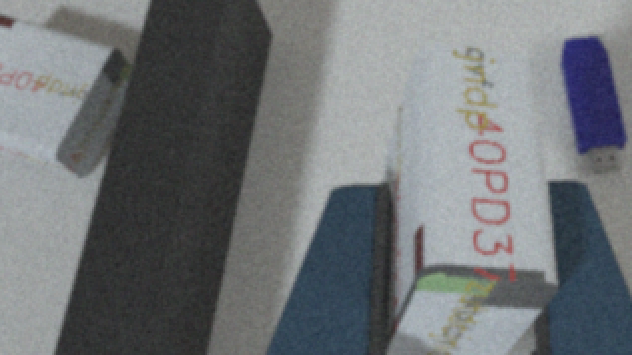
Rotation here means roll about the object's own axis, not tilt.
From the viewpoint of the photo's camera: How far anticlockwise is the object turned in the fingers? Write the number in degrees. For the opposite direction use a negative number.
-15

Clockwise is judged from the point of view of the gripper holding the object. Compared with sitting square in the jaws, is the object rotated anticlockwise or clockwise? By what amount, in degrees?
clockwise, 15 degrees

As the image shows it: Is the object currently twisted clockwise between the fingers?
yes
